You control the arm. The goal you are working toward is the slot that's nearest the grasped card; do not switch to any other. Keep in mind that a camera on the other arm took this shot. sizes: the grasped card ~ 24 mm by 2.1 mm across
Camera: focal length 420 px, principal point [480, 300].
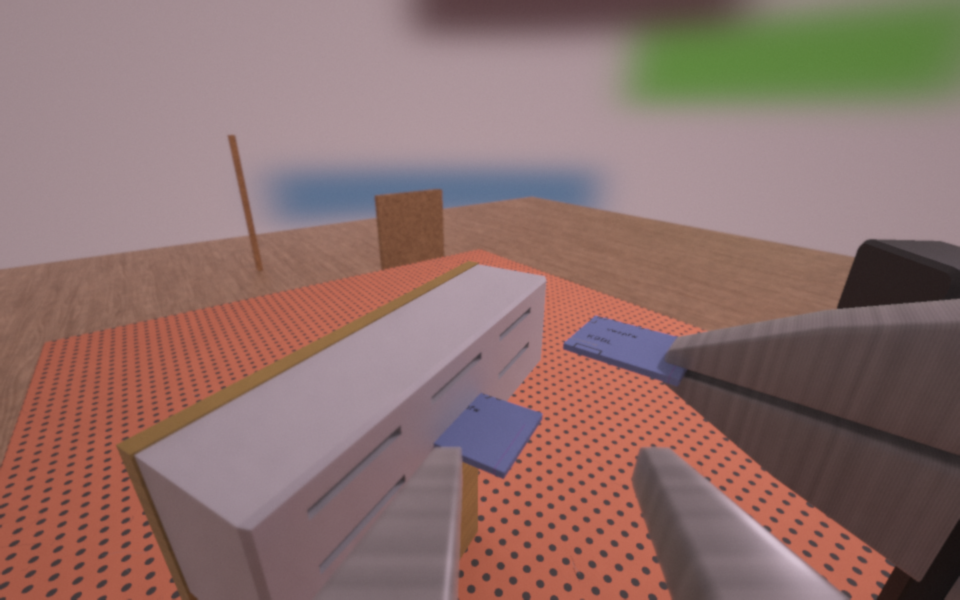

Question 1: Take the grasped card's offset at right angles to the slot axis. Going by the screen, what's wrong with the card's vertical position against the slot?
It's high
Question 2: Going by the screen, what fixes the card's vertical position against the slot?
Bring it lower
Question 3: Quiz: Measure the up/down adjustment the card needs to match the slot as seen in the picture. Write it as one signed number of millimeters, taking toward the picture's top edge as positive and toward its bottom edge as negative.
-2.2 mm
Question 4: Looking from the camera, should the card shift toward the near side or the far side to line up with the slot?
Near side
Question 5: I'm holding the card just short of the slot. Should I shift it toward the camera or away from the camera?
I should shift it toward the camera.
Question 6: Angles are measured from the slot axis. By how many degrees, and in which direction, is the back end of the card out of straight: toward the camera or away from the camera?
6.6°, toward the camera
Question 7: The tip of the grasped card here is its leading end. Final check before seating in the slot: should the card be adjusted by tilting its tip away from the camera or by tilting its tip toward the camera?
It should be adjusted by tilting its tip 6.6° toward the camera.
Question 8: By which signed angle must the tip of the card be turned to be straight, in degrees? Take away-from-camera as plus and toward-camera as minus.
-6.6°
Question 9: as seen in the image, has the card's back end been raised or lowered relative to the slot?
it's been lowered.
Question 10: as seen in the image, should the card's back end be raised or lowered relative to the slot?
it should be raised.
